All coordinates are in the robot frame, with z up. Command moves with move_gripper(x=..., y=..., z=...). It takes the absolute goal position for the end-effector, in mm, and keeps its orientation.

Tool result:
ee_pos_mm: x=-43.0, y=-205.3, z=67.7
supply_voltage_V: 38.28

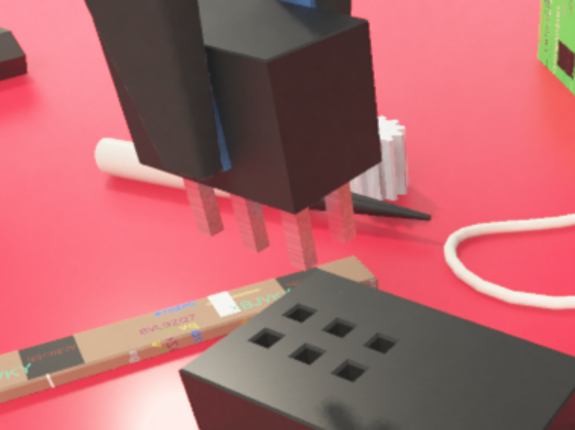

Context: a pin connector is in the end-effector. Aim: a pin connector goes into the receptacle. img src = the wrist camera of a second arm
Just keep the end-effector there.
move_gripper(x=-43.0, y=-205.3, z=67.7)
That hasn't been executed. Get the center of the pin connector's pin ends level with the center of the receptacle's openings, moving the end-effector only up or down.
move_gripper(x=-43.0, y=-205.3, z=38.1)
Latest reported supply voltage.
38.28 V
